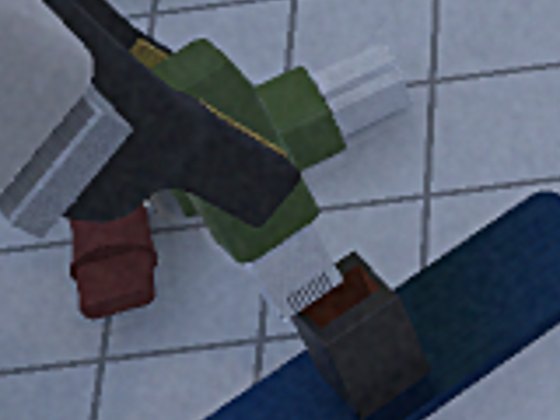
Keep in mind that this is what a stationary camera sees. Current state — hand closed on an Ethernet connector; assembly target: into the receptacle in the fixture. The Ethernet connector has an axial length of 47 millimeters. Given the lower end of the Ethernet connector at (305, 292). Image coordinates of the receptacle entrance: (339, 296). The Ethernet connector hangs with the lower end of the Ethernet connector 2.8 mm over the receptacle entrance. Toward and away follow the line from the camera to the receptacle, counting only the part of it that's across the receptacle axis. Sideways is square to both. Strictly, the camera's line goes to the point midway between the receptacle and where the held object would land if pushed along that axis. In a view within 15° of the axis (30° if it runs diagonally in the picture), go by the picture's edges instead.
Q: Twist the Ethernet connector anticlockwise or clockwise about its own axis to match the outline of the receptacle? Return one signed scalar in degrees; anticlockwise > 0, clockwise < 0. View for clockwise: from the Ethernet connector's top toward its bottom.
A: 0
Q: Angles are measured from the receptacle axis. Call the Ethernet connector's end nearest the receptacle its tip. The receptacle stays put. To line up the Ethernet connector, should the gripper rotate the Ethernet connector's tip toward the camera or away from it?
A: Rotate the tip 10° away from the camera.
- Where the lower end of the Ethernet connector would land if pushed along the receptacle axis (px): (310, 303)
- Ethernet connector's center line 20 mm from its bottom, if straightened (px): (266, 213)
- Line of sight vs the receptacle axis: 42°
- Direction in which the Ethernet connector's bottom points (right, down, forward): [0.23, 0.66, 0.72]
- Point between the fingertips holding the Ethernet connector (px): (234, 151)
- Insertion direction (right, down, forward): [0.12, 0.56, 0.82]
